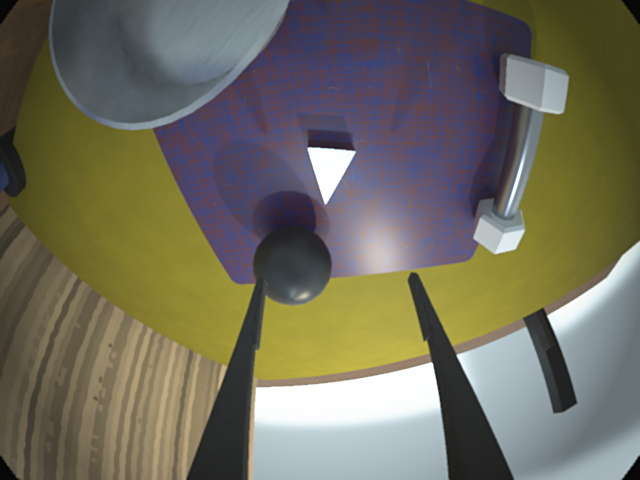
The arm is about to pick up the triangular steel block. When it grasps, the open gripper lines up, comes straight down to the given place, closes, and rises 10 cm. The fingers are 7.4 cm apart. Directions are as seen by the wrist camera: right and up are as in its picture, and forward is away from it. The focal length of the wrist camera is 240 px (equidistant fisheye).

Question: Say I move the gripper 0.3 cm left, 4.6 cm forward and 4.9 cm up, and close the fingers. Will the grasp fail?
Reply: Yes
